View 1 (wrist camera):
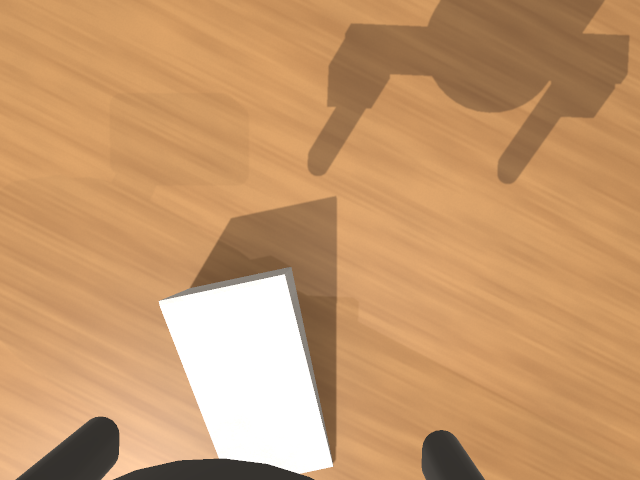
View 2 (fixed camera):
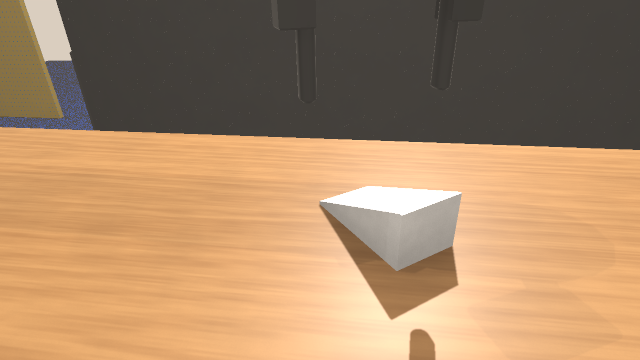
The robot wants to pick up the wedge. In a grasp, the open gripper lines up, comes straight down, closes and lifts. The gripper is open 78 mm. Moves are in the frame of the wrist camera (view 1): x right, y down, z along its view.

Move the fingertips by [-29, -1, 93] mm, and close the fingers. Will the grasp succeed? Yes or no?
Yes
